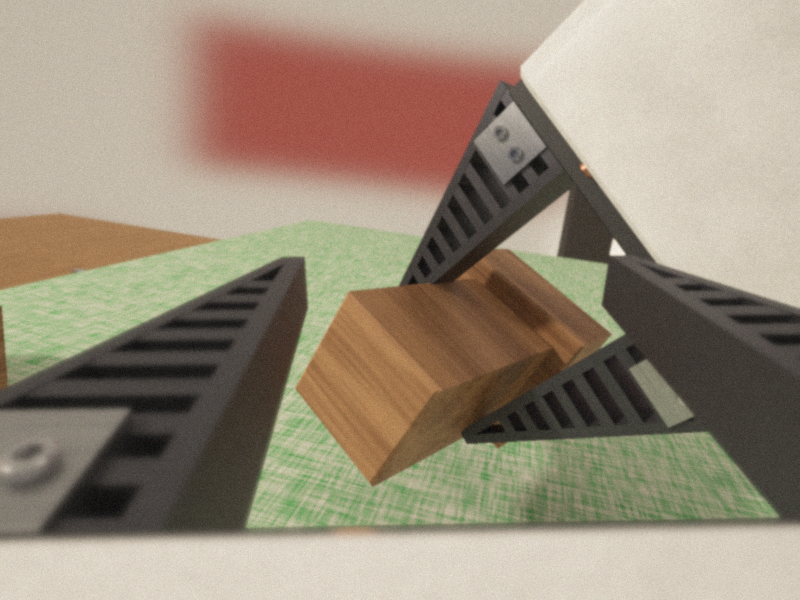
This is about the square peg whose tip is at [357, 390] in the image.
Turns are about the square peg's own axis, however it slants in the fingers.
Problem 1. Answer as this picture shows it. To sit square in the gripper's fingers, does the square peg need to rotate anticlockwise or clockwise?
clockwise
